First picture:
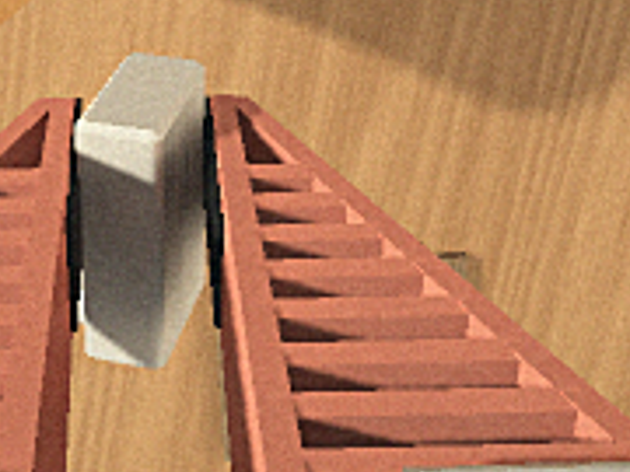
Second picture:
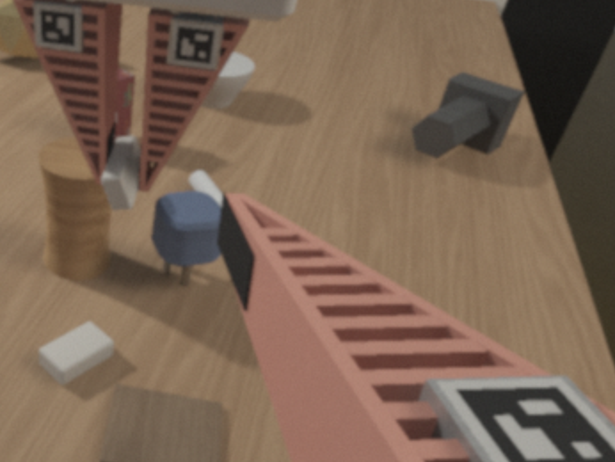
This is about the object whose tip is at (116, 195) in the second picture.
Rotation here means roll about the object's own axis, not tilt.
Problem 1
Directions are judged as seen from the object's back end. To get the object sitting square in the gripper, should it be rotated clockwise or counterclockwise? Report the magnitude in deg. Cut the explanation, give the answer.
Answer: counterclockwise, 19 degrees

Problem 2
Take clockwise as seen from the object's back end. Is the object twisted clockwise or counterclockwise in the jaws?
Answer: clockwise

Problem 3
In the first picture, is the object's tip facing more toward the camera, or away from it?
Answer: away
